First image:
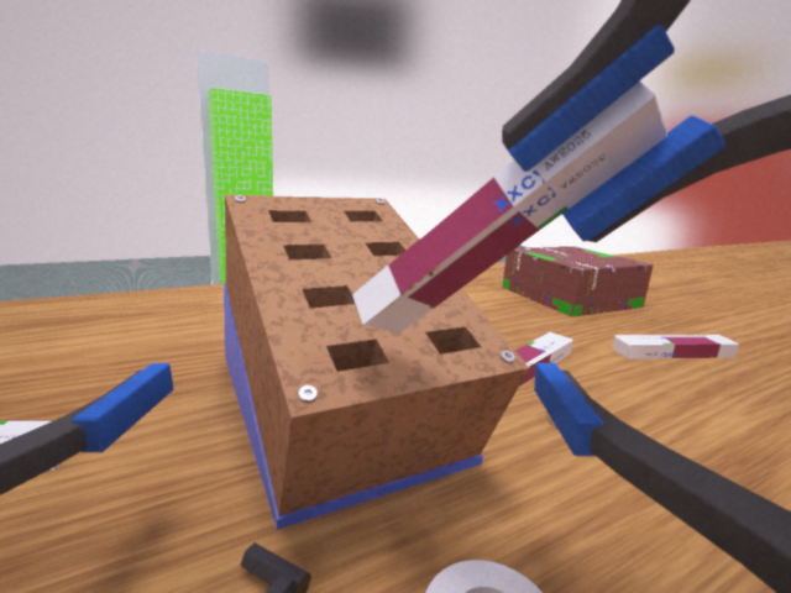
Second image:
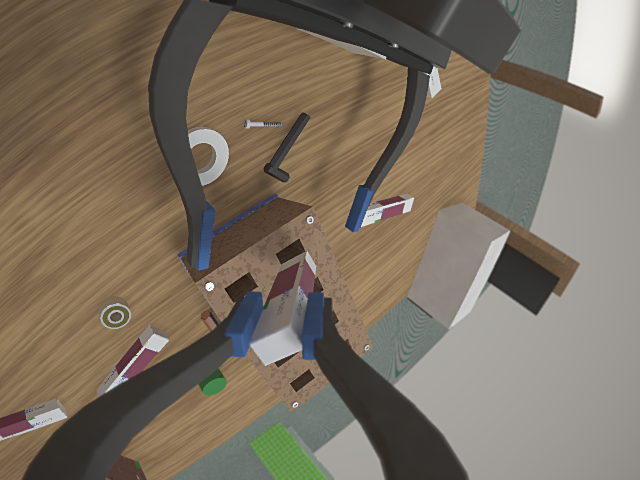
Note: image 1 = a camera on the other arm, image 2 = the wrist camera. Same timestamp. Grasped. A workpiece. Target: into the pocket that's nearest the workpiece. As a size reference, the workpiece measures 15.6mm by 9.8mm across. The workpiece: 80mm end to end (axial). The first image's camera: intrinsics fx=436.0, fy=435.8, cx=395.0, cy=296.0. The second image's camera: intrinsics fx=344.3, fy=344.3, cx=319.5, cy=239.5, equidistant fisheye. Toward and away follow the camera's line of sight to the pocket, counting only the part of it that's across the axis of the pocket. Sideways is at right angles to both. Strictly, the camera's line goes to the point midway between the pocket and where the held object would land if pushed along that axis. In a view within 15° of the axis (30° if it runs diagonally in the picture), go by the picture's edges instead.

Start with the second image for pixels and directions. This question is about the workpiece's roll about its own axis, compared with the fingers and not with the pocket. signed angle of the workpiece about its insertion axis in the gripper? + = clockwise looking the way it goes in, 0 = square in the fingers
-29°
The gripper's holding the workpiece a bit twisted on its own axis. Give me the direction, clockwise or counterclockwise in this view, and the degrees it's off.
Counterclockwise, 29°
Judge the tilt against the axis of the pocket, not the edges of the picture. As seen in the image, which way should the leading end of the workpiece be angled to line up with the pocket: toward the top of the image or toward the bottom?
bottom
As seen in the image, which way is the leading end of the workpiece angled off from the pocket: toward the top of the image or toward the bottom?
top
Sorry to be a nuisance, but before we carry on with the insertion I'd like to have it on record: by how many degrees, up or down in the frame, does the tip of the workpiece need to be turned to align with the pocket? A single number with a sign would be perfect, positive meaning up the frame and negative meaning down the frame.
-18°
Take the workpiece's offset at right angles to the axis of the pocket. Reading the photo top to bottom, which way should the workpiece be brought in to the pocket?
Toward the top
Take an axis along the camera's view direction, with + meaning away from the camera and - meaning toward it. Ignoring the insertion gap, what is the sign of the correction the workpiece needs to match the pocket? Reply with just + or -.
+
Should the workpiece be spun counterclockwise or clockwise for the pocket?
Clockwise
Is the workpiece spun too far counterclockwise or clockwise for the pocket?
Counterclockwise
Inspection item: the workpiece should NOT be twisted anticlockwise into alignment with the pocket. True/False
True
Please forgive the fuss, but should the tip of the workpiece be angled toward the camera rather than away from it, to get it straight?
Yes
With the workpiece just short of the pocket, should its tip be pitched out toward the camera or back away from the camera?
Out toward the camera
